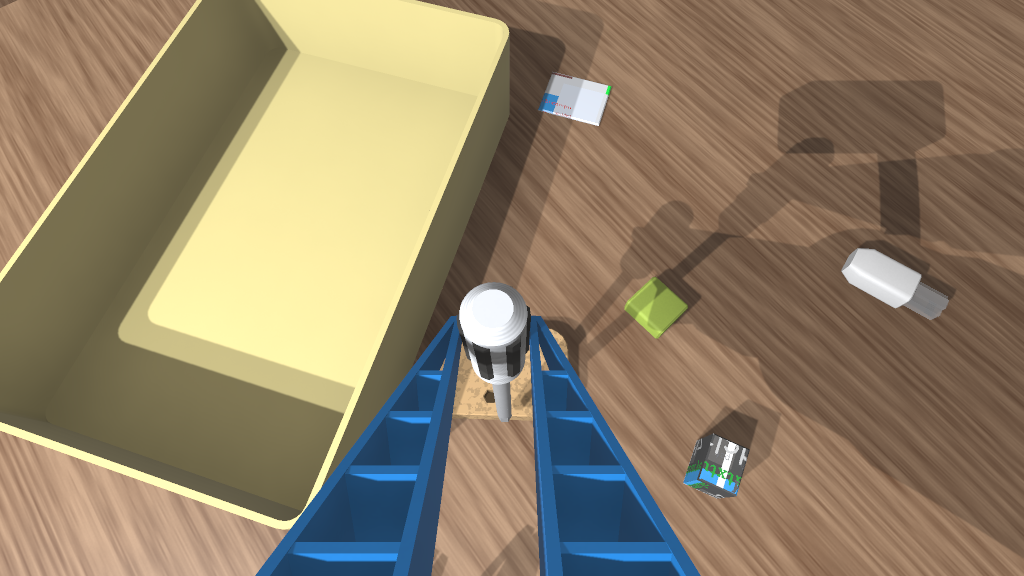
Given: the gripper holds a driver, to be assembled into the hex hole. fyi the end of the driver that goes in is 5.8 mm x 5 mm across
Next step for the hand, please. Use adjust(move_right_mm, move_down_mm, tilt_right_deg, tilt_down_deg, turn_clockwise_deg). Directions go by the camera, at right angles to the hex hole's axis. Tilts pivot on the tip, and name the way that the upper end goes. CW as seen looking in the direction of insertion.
adjust(-6.2, -10.5, 1, 1, 2)

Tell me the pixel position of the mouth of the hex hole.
(491, 395)

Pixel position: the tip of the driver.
(504, 416)

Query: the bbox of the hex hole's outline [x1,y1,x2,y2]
[484, 389, 498, 402]

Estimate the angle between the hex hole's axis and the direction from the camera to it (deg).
12 degrees

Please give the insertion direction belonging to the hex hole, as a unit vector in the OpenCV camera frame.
[0.00, 0.38, 0.92]

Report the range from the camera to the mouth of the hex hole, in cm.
25.2 cm

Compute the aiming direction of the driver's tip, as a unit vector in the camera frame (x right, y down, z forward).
[0.01, 0.39, 0.92]

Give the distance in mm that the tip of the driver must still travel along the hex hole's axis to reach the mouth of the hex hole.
Hard to tell when looking along the axis: probably 0 to 14 mm. A look from the side would help.

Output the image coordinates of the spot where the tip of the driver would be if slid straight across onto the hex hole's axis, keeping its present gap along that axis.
(490, 391)

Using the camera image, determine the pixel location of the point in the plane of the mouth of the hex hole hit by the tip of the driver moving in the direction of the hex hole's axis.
(505, 419)
